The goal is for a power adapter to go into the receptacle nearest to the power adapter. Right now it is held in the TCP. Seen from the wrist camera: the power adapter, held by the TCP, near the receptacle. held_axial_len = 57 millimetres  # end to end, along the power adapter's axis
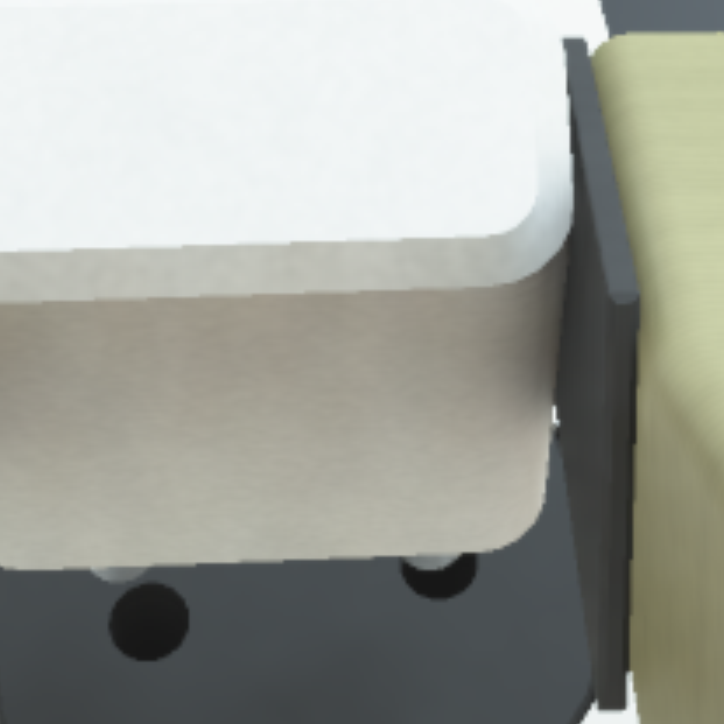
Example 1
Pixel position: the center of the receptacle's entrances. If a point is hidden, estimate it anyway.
(295, 591)

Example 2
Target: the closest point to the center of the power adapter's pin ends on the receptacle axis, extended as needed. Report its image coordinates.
(290, 541)

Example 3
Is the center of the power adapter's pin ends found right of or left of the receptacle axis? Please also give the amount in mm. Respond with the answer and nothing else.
0.9 mm left

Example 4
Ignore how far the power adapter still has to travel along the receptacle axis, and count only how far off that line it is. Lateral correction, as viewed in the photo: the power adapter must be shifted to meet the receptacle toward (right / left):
Right

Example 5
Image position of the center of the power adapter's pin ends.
(276, 544)

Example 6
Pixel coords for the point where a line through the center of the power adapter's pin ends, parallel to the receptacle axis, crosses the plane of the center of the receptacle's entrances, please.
(282, 594)

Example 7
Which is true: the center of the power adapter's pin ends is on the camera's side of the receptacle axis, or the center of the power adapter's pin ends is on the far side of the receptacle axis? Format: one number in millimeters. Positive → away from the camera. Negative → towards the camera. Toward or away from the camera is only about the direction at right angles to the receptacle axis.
-0.1

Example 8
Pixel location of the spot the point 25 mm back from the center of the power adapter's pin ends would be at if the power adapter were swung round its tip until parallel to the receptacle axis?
(257, 381)

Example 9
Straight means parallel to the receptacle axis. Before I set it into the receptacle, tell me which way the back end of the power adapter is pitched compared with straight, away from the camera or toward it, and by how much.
Toward the camera by 2°

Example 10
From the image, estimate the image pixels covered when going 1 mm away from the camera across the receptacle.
15.0

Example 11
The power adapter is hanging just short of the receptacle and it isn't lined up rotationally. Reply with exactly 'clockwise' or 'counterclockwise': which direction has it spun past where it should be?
clockwise

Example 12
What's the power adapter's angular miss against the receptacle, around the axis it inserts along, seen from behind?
10 degrees clockwise

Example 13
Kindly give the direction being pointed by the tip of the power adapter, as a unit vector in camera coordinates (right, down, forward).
[-0.04, 0.52, 0.85]
